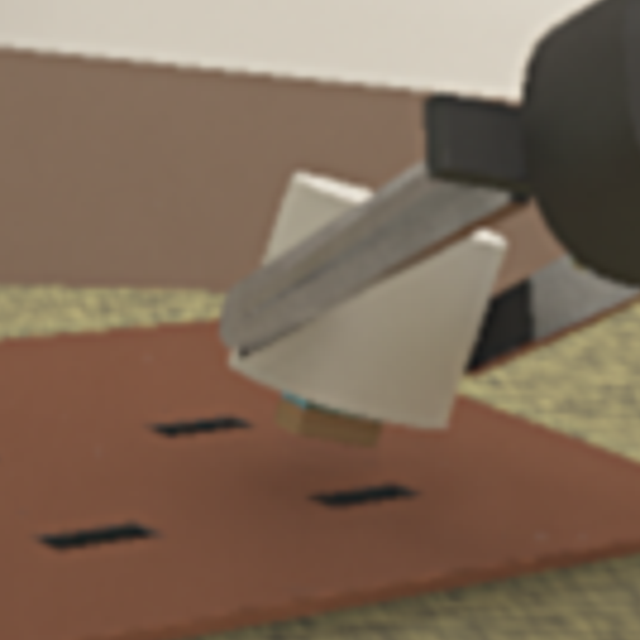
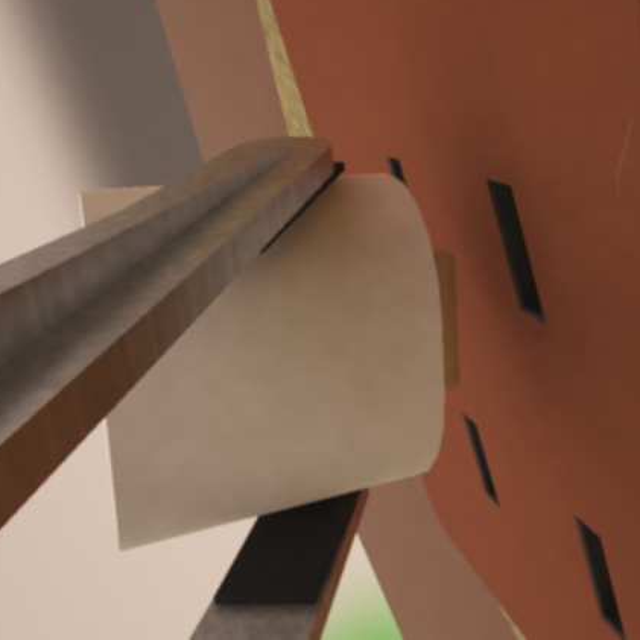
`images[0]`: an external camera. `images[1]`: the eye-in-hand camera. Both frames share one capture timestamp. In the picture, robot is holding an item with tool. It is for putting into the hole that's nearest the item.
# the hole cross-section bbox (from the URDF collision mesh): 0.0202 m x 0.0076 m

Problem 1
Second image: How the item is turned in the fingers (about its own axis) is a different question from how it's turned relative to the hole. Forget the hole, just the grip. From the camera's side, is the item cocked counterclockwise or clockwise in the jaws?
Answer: counterclockwise
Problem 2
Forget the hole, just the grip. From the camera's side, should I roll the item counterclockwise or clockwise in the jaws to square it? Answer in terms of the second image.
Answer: clockwise
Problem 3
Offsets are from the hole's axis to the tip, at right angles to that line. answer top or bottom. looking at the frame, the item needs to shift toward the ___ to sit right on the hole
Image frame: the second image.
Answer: top
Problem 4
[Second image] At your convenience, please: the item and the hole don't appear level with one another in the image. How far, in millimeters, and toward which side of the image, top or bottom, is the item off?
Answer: Toward the bottom, 5.0 mm
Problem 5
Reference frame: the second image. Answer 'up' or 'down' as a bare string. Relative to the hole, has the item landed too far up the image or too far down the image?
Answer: down
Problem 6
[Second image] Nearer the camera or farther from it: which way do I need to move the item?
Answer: Nearer the camera.
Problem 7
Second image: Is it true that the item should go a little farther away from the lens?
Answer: No
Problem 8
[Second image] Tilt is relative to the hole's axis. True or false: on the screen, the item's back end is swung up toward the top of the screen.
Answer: True
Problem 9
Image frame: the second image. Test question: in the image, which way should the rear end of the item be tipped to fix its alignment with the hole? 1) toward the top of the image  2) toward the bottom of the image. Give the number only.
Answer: 2
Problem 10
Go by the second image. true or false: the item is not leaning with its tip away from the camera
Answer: false
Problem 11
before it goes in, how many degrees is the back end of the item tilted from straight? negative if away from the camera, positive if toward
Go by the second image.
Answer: +7°
